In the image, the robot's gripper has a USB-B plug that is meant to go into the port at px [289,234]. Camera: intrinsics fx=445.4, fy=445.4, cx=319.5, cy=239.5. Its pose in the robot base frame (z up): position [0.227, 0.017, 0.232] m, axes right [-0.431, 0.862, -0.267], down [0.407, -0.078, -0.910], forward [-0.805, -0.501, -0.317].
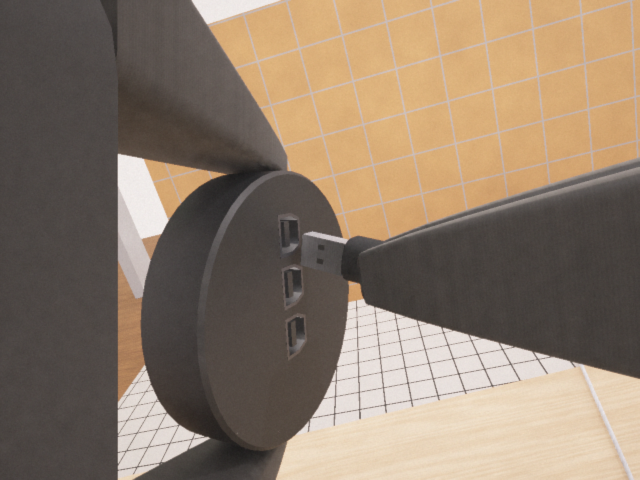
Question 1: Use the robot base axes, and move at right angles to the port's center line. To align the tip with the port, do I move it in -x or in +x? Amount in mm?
+x, 3.6 mm

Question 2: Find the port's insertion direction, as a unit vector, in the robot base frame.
[0.00, -0.99, 0.10]

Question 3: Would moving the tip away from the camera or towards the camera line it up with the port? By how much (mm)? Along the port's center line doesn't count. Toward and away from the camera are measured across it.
Towards, 5.4 mm

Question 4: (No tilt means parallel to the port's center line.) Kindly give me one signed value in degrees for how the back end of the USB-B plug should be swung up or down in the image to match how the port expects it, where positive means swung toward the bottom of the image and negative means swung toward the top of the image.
-10.5°

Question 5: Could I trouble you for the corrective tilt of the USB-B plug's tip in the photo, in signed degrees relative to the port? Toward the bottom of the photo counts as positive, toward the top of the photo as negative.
+10.5°

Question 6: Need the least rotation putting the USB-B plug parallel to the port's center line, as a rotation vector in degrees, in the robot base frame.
[9, 1, 5]

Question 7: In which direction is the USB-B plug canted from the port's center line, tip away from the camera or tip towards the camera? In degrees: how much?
Away, 1.2°

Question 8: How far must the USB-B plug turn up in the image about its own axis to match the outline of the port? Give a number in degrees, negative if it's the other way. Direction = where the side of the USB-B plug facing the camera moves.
0.5

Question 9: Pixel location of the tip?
[308, 247]

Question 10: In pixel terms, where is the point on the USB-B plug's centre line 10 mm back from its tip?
[343, 255]

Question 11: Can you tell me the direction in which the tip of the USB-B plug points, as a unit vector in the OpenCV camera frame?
[-0.86, -0.20, 0.48]

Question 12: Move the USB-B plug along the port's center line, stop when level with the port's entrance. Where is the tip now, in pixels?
[300, 246]
